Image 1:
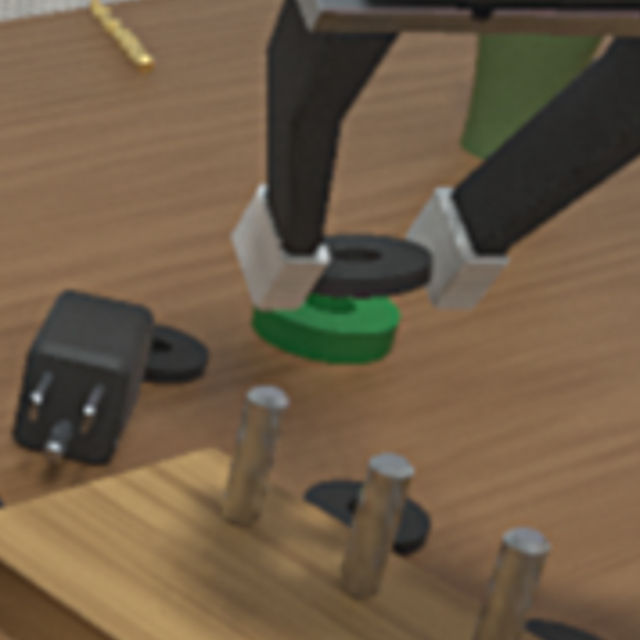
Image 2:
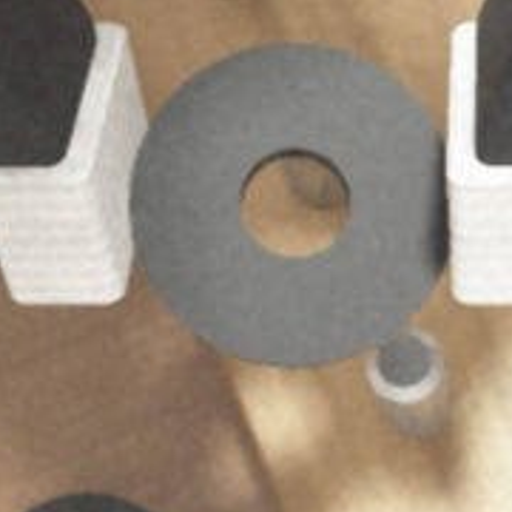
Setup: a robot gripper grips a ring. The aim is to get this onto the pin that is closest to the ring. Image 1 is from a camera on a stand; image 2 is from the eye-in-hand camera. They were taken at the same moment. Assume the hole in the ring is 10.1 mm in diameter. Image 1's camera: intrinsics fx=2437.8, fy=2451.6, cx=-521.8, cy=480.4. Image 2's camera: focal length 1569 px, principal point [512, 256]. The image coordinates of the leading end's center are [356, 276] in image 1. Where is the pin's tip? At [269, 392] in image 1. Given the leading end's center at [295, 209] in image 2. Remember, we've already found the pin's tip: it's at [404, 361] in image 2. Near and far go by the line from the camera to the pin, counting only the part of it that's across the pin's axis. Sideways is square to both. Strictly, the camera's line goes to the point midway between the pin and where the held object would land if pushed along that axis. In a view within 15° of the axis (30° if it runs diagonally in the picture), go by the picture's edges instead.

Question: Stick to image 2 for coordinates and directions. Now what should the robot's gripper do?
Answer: Tilt the ring's top 8° left and 8° up in the image, pivoting on its leading end. Shift the ring 8.4 mm right and 8.5 mm down in the image. Then push it straight on.
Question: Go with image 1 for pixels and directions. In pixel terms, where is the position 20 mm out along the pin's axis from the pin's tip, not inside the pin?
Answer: [290, 310]
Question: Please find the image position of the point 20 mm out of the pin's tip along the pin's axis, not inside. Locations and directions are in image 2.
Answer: [391, 324]
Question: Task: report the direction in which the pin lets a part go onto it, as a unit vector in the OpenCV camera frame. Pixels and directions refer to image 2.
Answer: [0.00, 0.25, 0.97]
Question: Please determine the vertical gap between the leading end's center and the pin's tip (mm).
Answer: 32.1 mm
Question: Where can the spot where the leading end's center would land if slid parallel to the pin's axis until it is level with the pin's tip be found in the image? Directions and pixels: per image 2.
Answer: [332, 288]
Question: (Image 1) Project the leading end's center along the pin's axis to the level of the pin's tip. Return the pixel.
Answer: [321, 410]
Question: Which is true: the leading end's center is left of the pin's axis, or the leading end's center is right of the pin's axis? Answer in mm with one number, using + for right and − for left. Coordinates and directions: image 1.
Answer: 11.5
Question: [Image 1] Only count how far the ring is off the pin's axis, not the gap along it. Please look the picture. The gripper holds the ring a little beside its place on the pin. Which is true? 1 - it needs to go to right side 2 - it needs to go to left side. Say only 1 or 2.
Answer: 2
